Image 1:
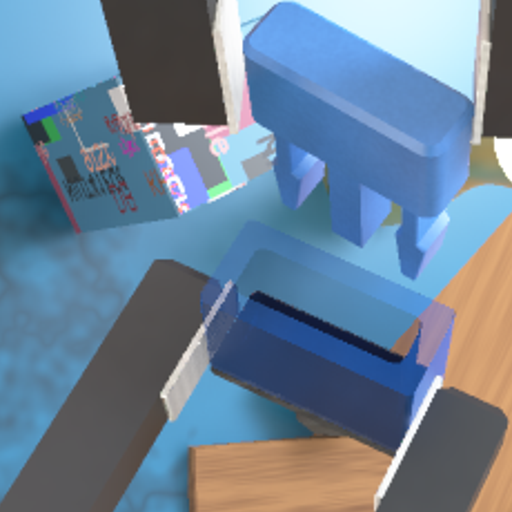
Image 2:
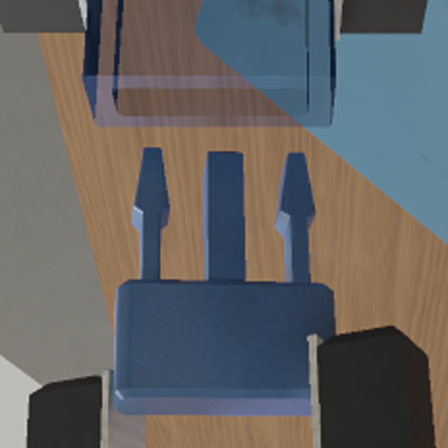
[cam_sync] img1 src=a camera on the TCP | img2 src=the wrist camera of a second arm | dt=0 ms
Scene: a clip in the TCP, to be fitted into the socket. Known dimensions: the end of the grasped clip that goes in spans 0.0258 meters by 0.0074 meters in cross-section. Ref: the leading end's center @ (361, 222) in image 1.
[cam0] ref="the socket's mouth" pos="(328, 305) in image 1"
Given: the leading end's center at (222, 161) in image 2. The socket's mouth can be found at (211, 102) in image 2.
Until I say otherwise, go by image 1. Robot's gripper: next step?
Tilt the clip's tail end 2.3° right, pivoting on its leading end. Turn it 7.8° counterclockwise, as seen from its tail end. Shift the clip 4 mm left and 12 mm toward the camera. Then guide it straight in.

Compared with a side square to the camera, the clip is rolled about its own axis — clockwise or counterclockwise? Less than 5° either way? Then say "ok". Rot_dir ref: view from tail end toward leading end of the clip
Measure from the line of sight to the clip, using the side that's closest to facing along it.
clockwise

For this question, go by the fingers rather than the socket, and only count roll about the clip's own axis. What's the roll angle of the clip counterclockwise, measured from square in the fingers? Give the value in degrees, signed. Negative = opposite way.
-31.2
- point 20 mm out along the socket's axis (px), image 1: (329, 232)
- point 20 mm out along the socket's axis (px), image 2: (208, 239)
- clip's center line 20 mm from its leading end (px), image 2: (224, 291)
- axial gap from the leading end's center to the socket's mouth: 3 mm
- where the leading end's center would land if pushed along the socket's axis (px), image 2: (223, 142)
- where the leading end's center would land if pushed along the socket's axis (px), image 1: (361, 233)

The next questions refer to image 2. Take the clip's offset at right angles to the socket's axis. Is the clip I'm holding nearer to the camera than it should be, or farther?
It's farther than it should be.
